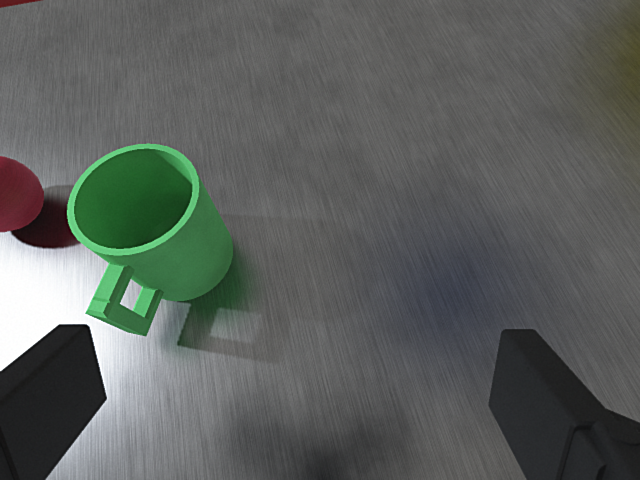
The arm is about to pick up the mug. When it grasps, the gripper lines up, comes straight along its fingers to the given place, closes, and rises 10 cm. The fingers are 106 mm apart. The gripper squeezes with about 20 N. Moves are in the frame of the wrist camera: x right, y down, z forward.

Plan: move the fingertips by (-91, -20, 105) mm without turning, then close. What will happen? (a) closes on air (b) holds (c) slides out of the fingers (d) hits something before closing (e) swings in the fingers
b
